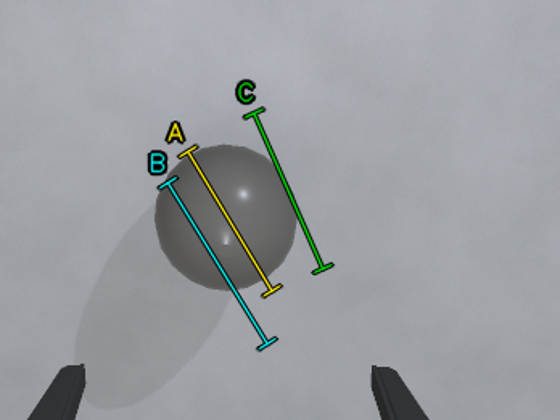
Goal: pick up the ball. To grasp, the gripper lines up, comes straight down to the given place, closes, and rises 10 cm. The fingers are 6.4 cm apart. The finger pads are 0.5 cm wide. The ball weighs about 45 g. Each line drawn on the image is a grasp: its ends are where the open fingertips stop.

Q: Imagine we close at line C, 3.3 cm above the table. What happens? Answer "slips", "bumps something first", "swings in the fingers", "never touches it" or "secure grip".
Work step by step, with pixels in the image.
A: Open fingertips: (254, 113) and (322, 268)
Way in: clear.
The fingers overlap it by 0.6 cm from their tips.
They meet a corner or a slope.
That's too steep for friction to hold.
Answer: slips
